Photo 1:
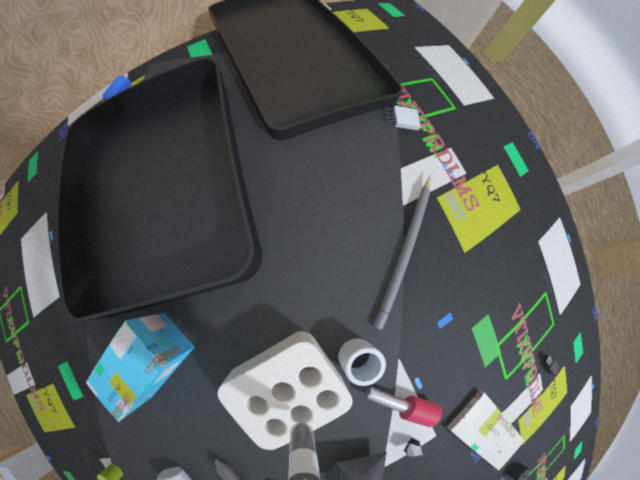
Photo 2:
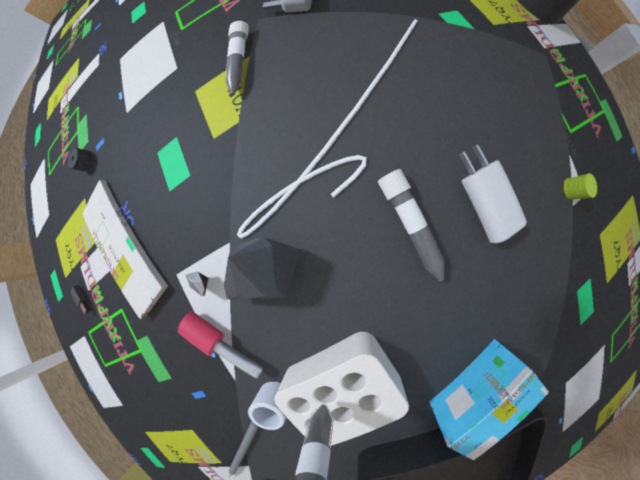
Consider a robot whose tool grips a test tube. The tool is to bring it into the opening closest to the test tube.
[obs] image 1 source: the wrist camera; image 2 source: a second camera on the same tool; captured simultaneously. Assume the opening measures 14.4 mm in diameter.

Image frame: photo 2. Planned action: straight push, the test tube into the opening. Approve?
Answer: Yes. It's lined up and straight, so slide it straight in.
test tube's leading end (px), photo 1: x=301, y=422
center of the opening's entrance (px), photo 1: x=300, y=415
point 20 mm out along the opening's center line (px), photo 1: x=301, y=431
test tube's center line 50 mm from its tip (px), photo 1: x=303, y=474
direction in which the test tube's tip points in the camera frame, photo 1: [-0.09, 0.16, 0.98]
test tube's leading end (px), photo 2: x=324, y=405
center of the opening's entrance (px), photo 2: x=325, y=396
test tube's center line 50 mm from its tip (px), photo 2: x=312, y=470
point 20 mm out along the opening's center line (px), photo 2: x=322, y=416
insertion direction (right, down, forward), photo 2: [0.12, -0.05, 0.99]
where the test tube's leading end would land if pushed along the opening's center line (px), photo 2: x=325, y=396
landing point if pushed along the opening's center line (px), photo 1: x=300, y=414
